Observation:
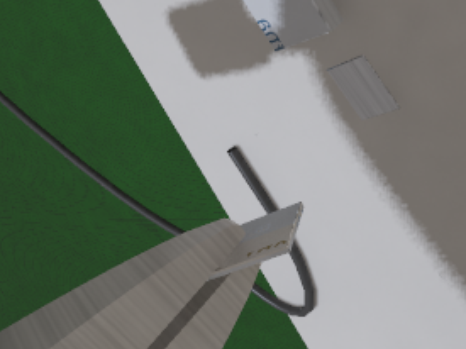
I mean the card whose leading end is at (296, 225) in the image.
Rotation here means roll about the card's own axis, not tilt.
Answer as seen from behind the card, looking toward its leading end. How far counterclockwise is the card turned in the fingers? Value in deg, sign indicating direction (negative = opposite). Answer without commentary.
12
